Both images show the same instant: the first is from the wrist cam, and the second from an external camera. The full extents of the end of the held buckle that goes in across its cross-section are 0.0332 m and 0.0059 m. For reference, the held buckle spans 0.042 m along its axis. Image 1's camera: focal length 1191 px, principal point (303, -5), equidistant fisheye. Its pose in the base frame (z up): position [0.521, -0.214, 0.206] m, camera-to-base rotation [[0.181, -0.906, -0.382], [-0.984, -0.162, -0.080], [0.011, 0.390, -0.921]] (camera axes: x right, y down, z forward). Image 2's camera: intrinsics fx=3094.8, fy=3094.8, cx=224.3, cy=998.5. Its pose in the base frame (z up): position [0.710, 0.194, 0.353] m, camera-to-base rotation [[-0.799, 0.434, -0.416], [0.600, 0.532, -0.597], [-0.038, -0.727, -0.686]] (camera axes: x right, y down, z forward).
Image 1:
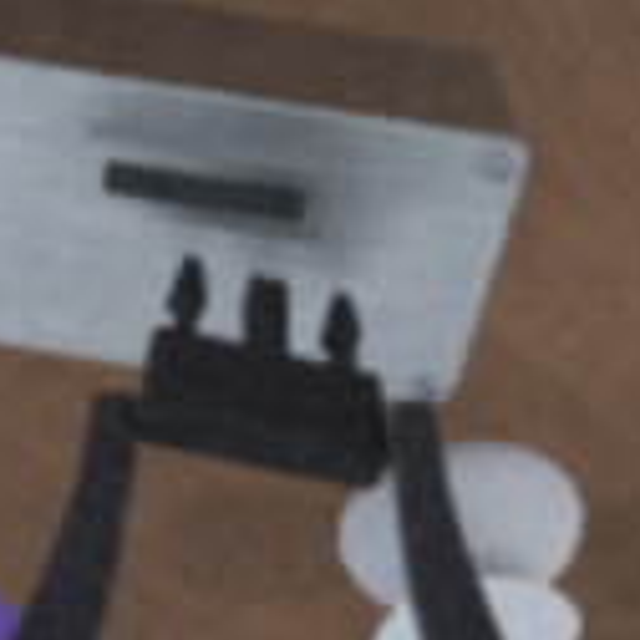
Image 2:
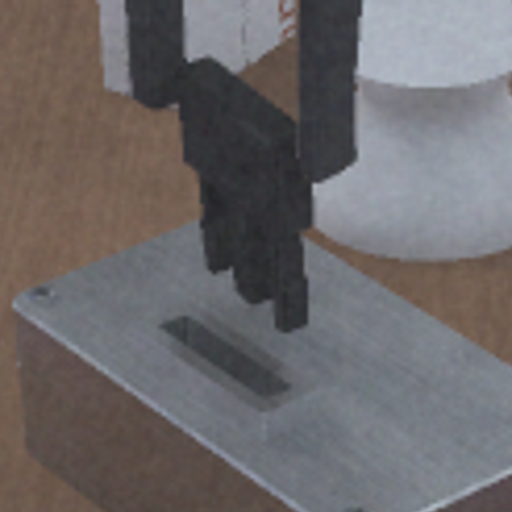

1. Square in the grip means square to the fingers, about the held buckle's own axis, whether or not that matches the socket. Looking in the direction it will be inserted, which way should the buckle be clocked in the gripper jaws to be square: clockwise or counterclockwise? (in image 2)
Counterclockwise
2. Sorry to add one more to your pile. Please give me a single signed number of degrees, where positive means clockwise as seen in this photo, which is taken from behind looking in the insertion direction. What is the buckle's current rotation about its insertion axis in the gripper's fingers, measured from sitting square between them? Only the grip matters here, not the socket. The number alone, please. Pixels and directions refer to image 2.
15.4
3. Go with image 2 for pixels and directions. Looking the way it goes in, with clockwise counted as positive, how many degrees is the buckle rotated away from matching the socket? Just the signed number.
+7.0
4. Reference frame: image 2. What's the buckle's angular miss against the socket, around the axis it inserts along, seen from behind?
7.0 degrees clockwise
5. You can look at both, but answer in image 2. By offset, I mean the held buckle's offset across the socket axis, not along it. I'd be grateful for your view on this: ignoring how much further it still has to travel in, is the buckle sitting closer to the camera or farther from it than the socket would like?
farther
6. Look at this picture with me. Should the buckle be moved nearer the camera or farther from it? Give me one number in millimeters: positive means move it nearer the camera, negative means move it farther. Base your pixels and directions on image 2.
+20.8 mm
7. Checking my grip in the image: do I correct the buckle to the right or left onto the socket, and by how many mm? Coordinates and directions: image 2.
Left, 6.6 mm
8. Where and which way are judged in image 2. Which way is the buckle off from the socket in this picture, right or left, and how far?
Right, 6.6 mm
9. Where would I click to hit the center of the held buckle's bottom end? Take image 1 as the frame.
(264, 288)
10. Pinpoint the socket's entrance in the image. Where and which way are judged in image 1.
(204, 192)
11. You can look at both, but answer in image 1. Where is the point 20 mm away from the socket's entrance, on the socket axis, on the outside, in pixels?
(196, 263)
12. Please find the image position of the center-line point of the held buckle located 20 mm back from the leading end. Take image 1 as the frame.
(264, 359)
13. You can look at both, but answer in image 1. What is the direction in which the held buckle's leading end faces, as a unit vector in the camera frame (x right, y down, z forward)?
[-0.03, -0.35, 0.94]
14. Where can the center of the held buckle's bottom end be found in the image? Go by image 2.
(256, 295)
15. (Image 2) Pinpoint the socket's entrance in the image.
(224, 356)
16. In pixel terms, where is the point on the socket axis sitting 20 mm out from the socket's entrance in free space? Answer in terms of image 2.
(220, 261)
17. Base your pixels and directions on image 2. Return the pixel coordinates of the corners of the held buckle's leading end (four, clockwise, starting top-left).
(205, 267), (231, 257), (309, 324), (283, 334)
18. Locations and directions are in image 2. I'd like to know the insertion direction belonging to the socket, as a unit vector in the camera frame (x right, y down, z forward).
[0.04, 0.73, 0.69]
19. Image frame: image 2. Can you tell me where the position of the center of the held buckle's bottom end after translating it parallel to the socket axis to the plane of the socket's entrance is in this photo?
(257, 297)
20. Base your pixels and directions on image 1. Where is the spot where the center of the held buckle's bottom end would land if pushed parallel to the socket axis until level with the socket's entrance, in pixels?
(264, 287)
